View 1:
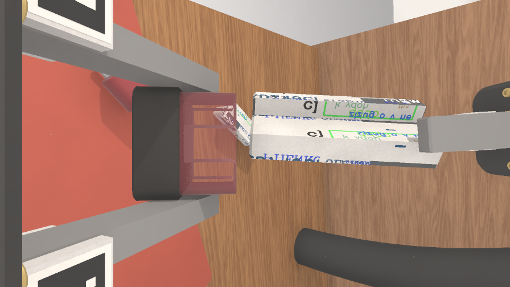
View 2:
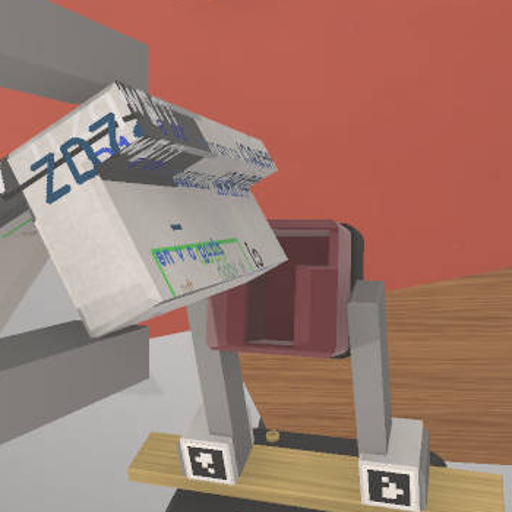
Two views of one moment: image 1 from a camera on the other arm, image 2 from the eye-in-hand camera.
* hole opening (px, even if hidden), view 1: [234, 143]
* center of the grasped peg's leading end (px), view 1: [251, 131]
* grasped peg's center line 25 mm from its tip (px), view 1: [301, 133]
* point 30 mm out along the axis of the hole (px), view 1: [302, 143]
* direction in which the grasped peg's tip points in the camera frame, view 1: [-1.00, -0.05, 0.02]
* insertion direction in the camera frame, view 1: [-0.99, 0.00, -0.12]
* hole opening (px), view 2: [270, 285]
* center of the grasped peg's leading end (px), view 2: [241, 220]
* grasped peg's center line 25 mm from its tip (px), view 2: [211, 221]
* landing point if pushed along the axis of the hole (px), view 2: [251, 224]
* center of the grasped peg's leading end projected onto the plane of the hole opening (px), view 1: [232, 131]
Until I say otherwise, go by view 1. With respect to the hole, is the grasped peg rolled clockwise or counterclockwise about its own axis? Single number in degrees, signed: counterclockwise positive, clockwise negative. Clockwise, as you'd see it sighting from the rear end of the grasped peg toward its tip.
29
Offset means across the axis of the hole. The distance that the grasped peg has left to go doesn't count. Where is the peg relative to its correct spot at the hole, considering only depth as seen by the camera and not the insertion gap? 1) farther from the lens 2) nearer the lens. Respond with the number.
1
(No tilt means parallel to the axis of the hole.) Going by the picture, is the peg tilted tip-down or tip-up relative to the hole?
tip-up
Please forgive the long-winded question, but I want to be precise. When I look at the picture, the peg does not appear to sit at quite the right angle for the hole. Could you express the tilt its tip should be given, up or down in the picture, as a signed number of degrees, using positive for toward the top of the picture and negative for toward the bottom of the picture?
-3°
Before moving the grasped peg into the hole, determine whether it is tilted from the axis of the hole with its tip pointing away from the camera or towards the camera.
away
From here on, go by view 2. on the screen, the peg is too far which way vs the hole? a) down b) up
b
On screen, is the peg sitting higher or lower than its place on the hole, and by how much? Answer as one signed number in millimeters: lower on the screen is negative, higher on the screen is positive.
+15.2 mm
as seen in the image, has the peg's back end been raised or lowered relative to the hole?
it's been lowered.
